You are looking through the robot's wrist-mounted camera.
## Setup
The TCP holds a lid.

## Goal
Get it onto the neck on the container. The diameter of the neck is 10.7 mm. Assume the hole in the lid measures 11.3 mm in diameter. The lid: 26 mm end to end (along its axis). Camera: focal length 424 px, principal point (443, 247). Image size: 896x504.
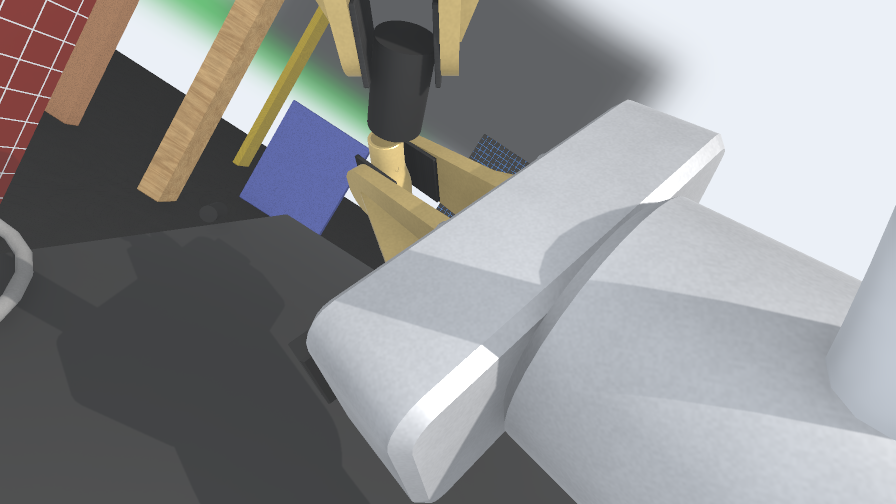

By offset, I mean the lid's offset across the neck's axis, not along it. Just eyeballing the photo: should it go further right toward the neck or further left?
It should go further left.
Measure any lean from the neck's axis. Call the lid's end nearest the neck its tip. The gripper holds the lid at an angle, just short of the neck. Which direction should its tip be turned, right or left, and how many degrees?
Right, 10 degrees
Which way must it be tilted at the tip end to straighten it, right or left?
right
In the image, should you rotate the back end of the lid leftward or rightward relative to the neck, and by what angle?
Leftward, 10°
